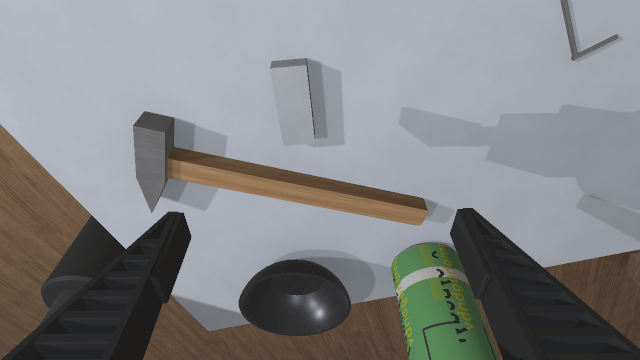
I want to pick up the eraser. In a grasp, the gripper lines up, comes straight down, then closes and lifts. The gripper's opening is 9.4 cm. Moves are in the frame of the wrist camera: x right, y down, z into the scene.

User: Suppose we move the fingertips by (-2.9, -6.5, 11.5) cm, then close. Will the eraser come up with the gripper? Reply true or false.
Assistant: true

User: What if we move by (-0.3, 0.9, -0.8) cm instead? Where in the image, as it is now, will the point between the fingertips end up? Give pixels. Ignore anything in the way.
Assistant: (310, 251)

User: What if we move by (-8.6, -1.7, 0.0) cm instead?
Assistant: (77, 175)
